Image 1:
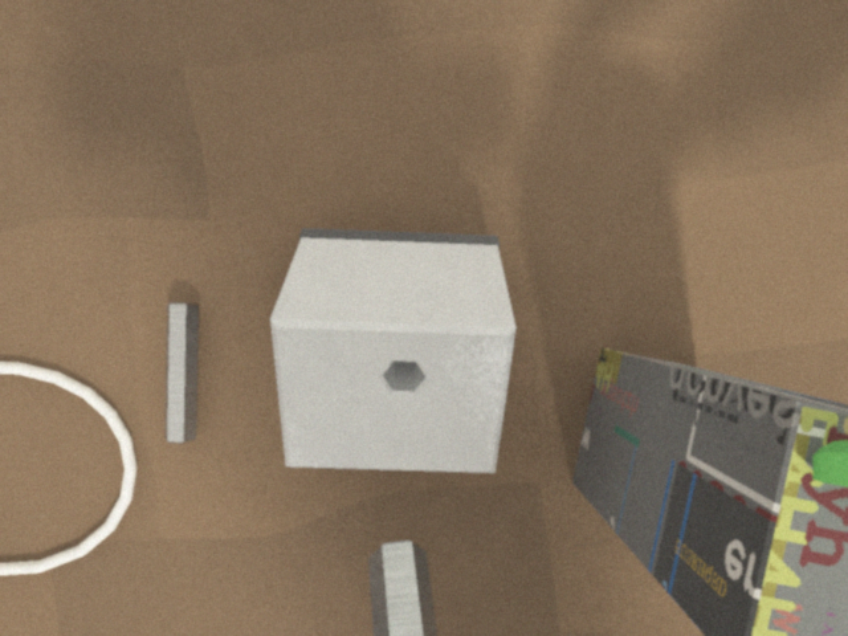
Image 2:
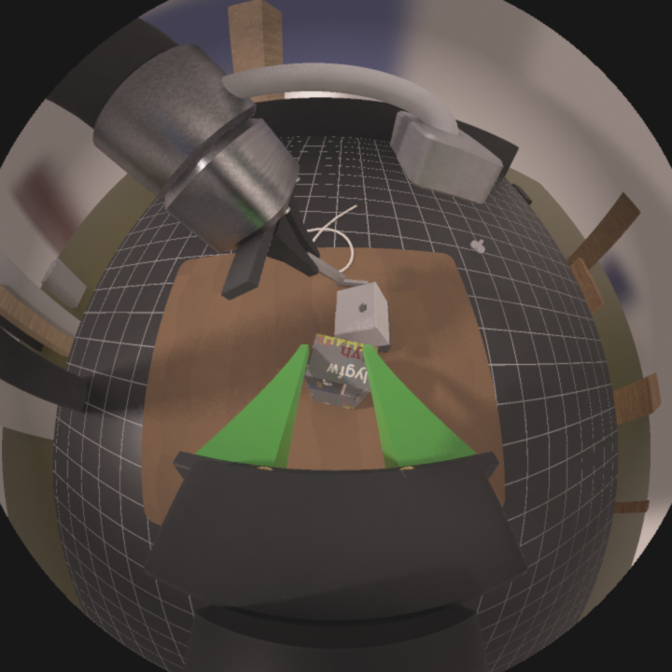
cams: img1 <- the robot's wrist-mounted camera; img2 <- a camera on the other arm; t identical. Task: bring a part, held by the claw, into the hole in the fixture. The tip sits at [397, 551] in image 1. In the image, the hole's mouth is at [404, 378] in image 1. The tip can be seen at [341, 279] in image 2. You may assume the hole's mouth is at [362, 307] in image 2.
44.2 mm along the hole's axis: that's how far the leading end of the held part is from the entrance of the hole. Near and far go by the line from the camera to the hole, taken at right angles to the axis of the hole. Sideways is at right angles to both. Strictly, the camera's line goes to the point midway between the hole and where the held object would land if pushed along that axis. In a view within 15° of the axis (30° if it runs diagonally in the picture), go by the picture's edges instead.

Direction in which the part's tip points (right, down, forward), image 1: [-0.13, -0.70, 0.70]
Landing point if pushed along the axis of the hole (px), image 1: [404, 374]
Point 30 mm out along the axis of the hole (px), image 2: [348, 289]
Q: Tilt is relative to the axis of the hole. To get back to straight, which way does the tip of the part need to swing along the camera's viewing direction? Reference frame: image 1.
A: Away from the camera
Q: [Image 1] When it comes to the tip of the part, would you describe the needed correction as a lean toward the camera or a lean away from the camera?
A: Away
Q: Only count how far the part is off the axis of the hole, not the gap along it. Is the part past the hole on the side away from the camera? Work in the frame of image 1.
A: No
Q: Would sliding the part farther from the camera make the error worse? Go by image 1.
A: No
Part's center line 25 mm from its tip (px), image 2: [318, 265]
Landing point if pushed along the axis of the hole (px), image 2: [363, 307]
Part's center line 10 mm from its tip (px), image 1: [403, 619]
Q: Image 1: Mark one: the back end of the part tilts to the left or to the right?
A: right
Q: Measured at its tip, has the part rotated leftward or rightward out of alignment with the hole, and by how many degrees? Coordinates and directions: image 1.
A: Leftward, 8°
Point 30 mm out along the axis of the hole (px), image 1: [399, 485]
